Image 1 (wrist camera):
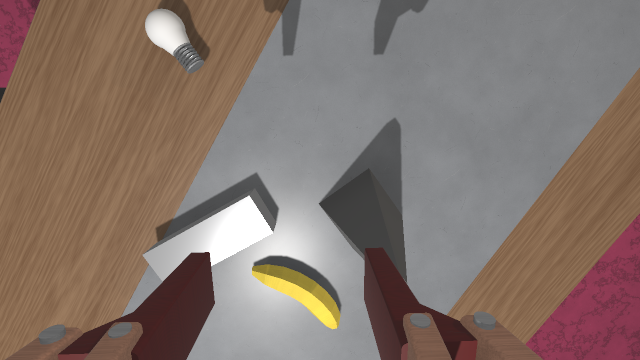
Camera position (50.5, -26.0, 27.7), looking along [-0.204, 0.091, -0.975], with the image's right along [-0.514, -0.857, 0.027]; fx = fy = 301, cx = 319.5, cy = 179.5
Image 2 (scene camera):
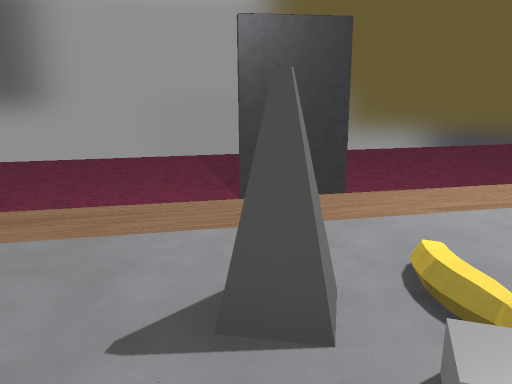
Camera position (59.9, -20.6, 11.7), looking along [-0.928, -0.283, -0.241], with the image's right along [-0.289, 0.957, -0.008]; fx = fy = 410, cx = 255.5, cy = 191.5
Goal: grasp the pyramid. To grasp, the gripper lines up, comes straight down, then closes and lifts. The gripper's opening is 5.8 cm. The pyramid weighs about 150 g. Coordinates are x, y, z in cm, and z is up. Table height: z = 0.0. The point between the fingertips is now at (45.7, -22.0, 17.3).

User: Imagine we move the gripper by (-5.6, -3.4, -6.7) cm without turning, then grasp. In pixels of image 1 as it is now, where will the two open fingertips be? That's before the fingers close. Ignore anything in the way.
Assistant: (344, 263) and (435, 260)

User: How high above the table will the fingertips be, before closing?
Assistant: 10.5 cm

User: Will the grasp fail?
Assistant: No.

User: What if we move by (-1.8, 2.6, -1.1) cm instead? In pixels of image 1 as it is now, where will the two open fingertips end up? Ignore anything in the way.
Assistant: (196, 324) and (328, 320)

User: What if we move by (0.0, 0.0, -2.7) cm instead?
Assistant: (230, 247) and (354, 244)

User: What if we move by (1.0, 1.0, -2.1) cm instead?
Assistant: (196, 247) and (326, 244)

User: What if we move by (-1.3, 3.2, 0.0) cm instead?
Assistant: (164, 341) and (310, 337)
